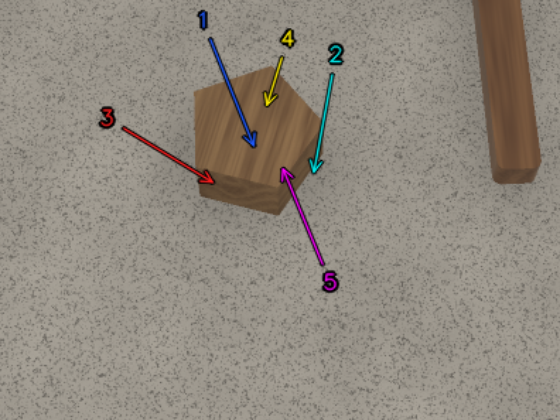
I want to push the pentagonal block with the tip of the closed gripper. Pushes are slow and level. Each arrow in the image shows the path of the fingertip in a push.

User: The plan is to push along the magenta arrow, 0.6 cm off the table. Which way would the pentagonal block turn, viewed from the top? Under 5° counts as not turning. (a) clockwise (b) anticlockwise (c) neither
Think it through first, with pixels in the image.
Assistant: The push goes from [322, 264] to [283, 168].
In the image, it goes mostly up.
The center of mass is at [253, 141]. Projected to the push's height, it's at [254, 152].
The push's line passes right of the center of mass.
Pushing up, right of the center of mass, turns it counterclockwise.
Answer: b
